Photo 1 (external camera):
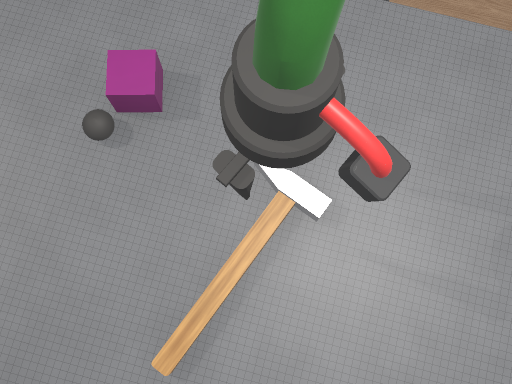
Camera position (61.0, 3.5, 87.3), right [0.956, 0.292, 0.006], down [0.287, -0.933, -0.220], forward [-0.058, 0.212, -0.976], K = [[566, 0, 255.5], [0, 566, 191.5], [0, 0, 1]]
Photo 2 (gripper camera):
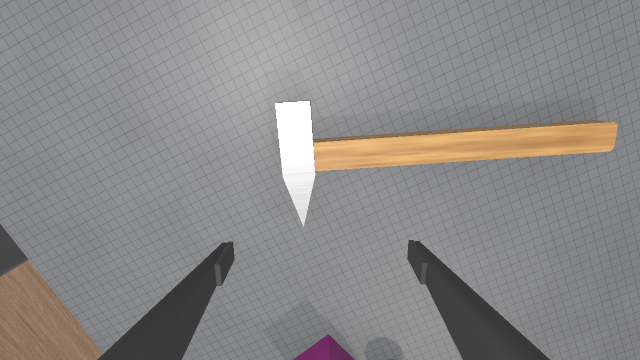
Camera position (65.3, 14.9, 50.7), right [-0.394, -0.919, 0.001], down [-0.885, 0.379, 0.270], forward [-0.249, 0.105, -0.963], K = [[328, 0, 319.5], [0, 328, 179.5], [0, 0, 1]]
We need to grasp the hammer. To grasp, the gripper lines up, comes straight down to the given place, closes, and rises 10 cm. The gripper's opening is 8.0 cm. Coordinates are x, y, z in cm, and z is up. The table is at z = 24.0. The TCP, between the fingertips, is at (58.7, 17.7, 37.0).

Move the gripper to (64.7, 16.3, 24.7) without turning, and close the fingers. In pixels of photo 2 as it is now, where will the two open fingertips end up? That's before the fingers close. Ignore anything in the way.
(253, 102) and (357, 101)

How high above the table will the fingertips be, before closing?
0.7 cm

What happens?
It's held firmly, and lifts cleanly.

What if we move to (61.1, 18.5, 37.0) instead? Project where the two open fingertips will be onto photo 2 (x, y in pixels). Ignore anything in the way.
(193, 210) and (373, 209)

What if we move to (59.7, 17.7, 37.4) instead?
(220, 235) and (401, 233)

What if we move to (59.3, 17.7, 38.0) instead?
(221, 249) and (408, 247)

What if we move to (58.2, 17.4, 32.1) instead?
(263, 216) and (394, 215)
